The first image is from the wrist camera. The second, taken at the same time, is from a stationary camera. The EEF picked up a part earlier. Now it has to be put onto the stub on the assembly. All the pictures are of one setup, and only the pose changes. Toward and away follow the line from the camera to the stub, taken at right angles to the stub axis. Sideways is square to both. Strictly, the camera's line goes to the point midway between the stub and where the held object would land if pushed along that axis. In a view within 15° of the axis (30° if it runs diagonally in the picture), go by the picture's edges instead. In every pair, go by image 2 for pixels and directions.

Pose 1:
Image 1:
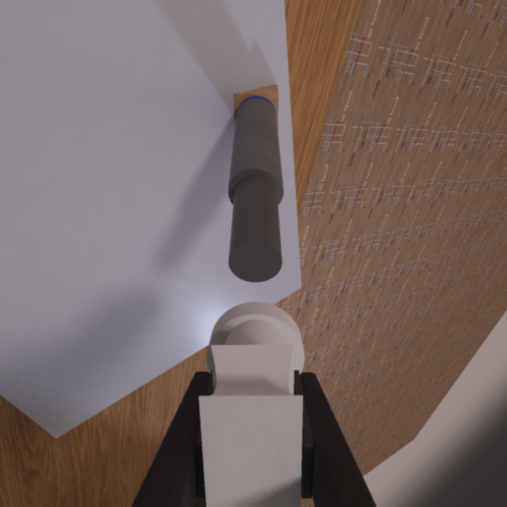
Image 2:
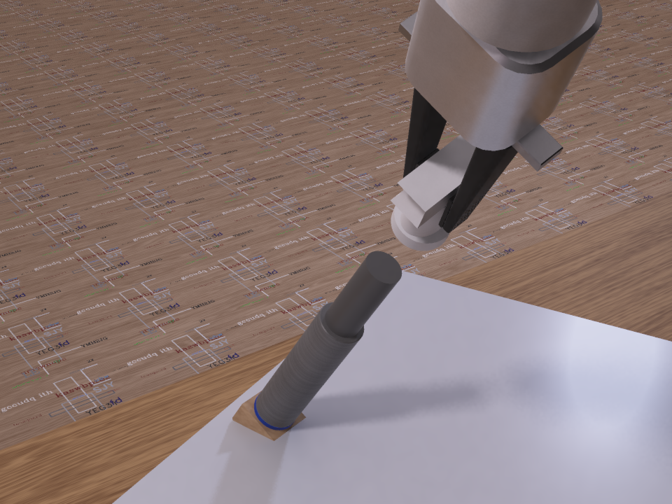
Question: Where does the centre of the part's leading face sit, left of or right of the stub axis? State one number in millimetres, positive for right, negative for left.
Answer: +1.4
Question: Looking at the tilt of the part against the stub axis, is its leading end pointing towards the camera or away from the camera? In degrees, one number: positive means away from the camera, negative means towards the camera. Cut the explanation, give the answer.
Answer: +23.0

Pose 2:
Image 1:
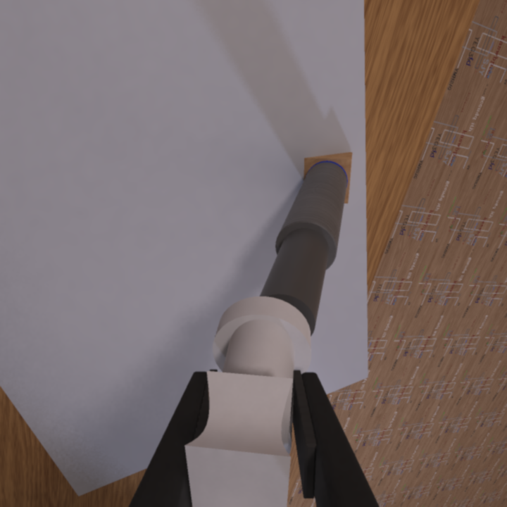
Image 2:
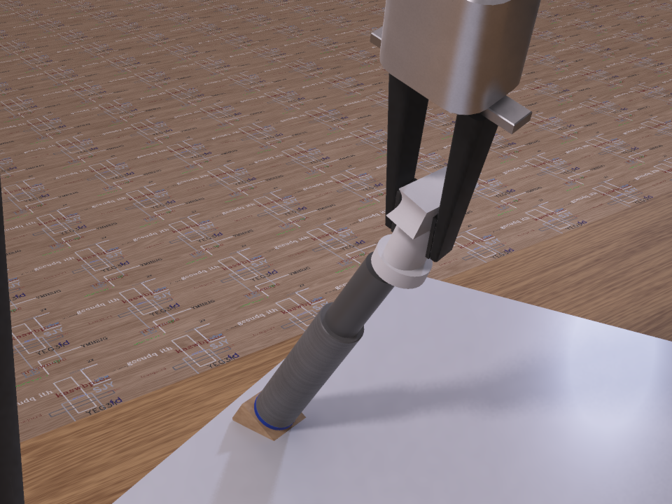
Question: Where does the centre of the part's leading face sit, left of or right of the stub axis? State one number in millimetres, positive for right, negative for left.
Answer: +6.5
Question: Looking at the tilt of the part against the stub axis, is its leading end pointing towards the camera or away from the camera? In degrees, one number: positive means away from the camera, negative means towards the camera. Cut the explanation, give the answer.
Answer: -2.3

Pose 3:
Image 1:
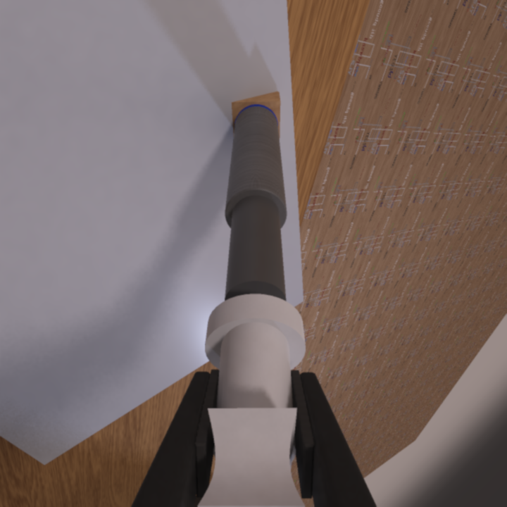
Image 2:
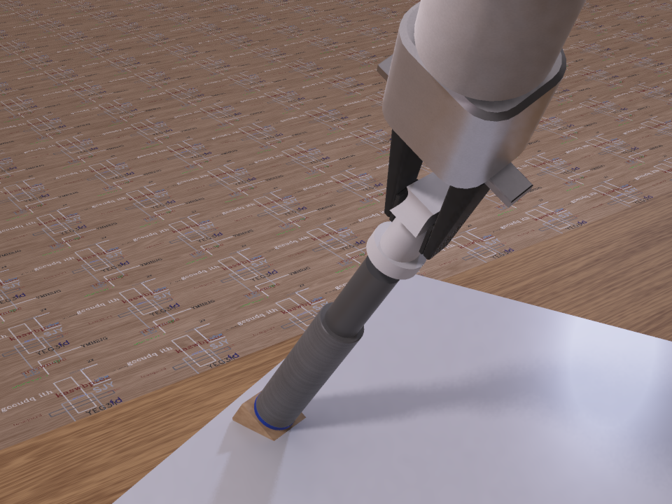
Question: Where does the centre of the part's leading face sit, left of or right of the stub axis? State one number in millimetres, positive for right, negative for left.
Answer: 0.0
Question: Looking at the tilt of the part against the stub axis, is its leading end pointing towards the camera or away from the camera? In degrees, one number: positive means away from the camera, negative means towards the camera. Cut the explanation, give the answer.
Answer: 0.0

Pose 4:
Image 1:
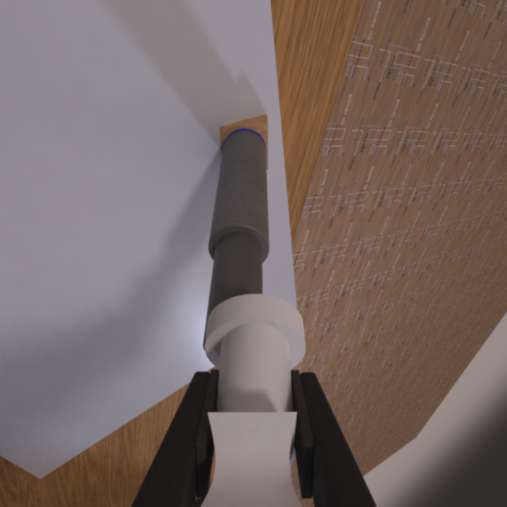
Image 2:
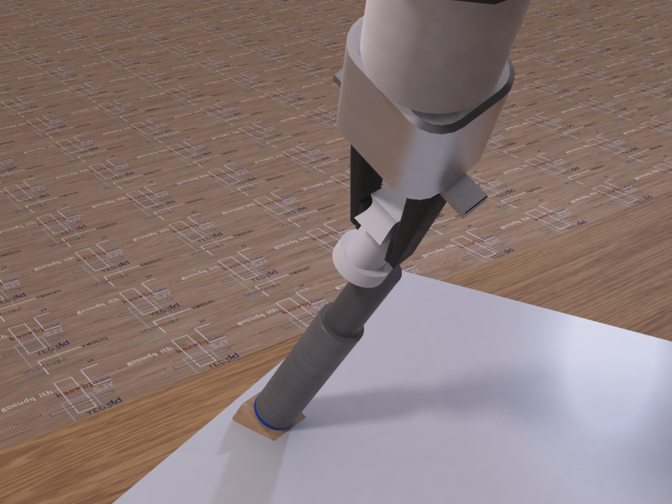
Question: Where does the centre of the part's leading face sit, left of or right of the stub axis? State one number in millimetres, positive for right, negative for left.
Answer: -12.3
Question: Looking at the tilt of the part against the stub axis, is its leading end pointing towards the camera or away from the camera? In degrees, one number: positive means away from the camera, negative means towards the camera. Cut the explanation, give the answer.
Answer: -0.9
